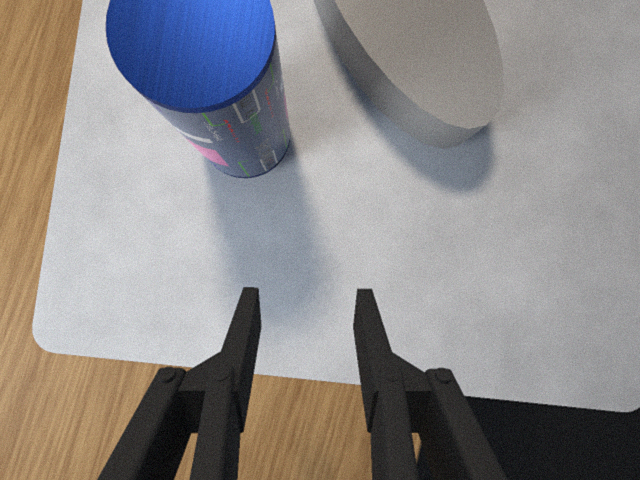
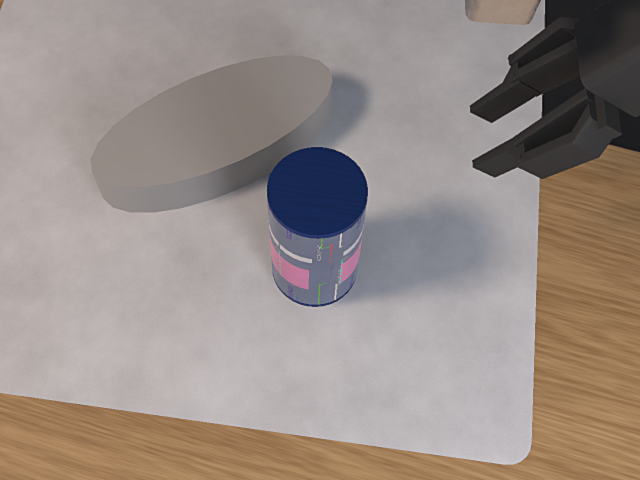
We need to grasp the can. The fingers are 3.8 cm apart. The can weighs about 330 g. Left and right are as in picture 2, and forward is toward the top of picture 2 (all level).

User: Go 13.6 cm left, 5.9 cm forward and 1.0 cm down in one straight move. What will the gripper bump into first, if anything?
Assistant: Nothing
